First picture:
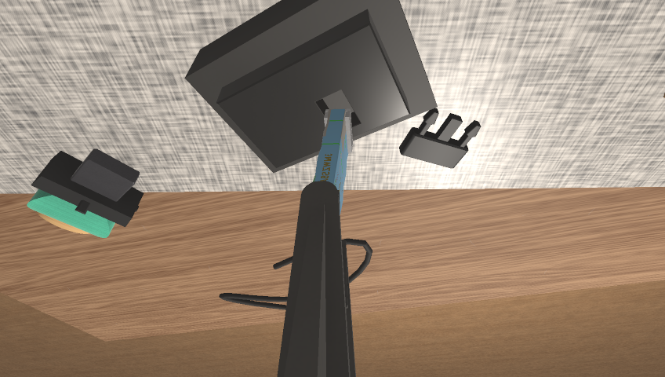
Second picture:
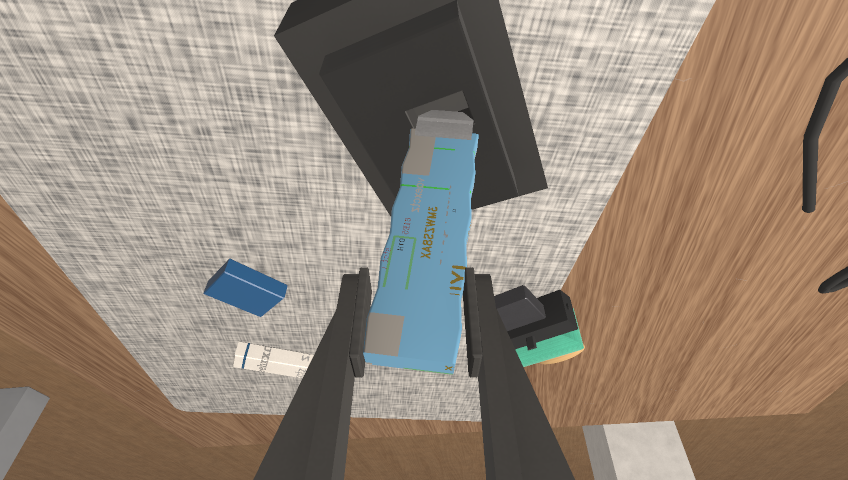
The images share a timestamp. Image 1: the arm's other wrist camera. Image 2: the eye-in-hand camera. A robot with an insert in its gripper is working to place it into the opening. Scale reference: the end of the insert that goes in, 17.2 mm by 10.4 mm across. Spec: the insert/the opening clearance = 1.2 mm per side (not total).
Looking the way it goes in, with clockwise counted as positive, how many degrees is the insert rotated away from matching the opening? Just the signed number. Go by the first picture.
+22

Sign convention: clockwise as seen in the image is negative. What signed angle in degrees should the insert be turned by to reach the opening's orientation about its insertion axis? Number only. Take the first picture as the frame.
22

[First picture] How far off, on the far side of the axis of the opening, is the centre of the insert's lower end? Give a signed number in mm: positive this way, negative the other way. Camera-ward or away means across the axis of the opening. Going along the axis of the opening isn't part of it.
2.0

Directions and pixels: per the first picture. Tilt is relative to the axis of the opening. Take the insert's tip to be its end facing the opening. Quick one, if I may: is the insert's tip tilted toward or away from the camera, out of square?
Away

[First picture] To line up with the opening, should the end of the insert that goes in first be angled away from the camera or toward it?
toward

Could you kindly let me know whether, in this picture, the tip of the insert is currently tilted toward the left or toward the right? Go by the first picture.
The tip is tilted toward the right.

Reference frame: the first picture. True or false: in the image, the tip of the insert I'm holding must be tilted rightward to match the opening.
False
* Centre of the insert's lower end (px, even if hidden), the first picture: [341, 119]
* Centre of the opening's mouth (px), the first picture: [338, 112]
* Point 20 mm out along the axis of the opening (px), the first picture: [339, 142]
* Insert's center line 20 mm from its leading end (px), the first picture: [336, 143]
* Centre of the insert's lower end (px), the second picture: [447, 118]
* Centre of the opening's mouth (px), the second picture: [440, 117]
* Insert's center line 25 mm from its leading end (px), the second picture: [438, 171]
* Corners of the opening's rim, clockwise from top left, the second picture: [406, 111], [462, 91], [474, 123], [420, 141]
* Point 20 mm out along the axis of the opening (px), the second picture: [442, 154]
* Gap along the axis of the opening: 1.9 mm
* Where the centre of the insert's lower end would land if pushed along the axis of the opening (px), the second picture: [447, 115]
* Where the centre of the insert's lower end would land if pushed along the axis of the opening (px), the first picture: [341, 116]

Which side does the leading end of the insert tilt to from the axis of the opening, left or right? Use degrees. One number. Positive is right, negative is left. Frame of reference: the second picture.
8

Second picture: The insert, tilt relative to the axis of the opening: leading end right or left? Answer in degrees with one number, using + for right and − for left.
8

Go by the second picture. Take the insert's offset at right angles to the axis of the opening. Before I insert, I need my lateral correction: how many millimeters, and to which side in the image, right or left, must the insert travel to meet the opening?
2.2 mm, left

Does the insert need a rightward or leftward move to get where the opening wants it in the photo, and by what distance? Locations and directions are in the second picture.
Leftward, 2.2 mm
